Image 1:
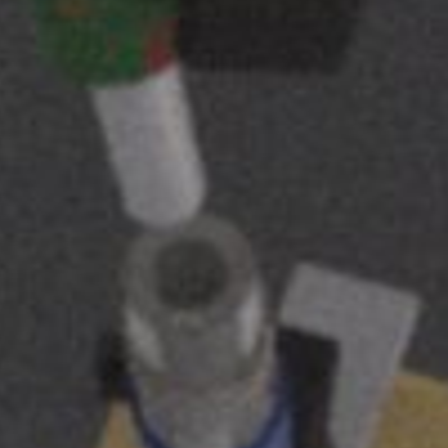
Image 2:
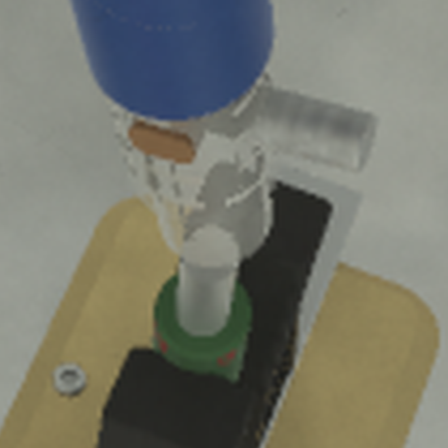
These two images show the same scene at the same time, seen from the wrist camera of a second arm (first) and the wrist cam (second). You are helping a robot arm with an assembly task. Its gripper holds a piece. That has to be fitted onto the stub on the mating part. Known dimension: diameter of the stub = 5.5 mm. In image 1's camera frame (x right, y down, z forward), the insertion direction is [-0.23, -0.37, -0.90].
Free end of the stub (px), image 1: (164, 192)
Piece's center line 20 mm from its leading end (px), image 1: (202, 362)
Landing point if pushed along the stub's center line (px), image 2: (210, 256)
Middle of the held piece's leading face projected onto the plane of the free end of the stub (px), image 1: (167, 193)
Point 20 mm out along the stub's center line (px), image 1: (202, 336)
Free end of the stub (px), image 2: (210, 254)
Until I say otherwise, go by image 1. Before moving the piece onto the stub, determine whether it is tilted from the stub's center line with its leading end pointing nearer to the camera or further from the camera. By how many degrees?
Nearer, 10.9 degrees
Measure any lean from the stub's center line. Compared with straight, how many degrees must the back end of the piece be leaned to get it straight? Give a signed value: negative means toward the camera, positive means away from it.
-10.9°
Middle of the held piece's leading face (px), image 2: (215, 217)
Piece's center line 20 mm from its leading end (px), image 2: (191, 98)
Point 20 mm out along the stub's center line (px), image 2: (220, 176)
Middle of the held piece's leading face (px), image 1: (188, 274)
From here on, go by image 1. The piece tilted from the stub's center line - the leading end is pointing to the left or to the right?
Right
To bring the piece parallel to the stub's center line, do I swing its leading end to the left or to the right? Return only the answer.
Left
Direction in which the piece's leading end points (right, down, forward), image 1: [-0.16, -0.21, -0.97]
